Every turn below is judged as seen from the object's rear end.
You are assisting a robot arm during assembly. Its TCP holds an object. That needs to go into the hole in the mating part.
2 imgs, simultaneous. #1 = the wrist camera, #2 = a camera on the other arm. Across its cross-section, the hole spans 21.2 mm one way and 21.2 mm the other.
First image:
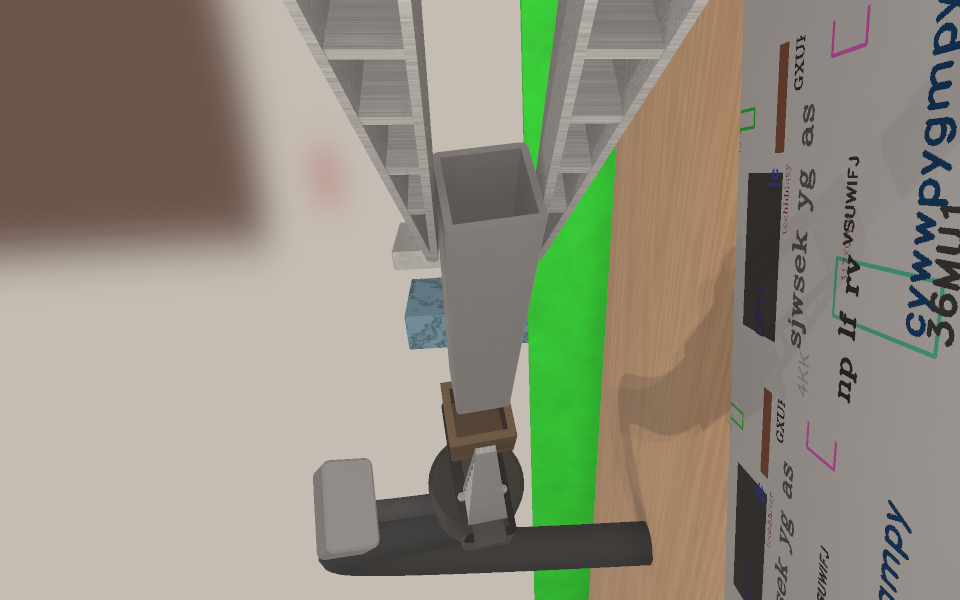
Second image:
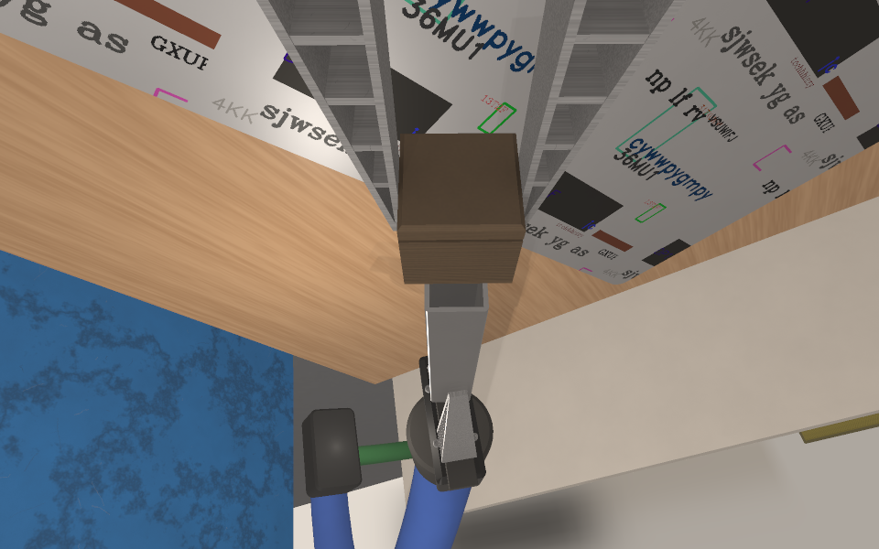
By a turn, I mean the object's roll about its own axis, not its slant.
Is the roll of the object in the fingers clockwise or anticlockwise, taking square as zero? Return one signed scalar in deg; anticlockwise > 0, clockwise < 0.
9

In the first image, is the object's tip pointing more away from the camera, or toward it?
away
